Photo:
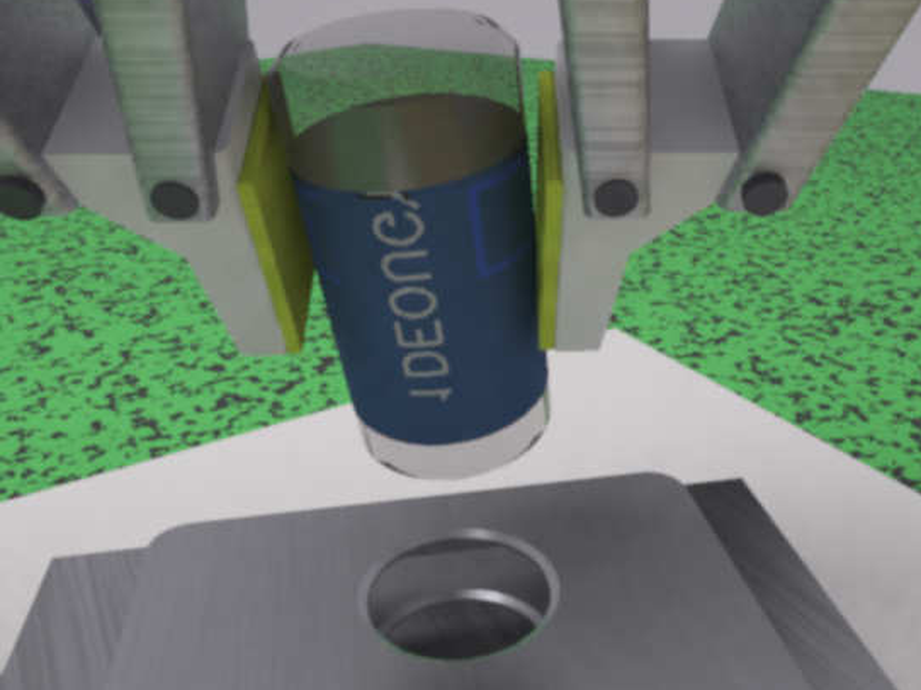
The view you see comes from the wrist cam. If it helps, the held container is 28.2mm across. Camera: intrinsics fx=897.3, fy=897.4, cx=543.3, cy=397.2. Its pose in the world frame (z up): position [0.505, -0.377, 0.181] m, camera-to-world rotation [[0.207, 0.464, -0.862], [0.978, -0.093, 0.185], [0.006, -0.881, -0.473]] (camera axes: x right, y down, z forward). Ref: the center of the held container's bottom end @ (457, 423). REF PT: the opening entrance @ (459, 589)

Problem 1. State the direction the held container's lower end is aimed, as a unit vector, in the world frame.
[-0.16, 0.12, -0.98]
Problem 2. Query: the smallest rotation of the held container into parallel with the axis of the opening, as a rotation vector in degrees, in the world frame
[-7, -10, 0]
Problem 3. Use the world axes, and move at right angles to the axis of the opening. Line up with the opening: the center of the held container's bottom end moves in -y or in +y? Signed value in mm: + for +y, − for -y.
-1.1
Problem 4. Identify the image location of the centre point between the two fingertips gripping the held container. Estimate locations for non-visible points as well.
(425, 294)
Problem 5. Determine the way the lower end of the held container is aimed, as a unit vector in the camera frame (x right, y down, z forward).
[0.07, 0.78, 0.63]
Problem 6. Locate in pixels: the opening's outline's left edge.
(366, 595)
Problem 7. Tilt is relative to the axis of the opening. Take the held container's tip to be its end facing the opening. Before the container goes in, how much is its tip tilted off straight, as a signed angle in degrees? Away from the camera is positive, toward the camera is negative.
+10°
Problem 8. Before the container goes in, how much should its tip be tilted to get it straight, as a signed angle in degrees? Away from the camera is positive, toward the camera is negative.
-10°
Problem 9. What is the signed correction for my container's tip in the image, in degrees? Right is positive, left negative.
-6°
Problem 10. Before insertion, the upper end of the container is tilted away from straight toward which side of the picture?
Left
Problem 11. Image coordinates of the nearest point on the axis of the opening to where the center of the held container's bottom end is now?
(451, 425)
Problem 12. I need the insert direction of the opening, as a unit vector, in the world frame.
[0.00, 0.00, -1.00]
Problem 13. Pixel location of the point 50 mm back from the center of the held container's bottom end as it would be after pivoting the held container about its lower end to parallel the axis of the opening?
(441, 67)
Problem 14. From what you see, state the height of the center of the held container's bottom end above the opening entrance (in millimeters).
30.8 mm
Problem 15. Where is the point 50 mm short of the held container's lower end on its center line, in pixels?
(398, 88)
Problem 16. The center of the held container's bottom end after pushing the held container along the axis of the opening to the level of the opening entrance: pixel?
(465, 586)
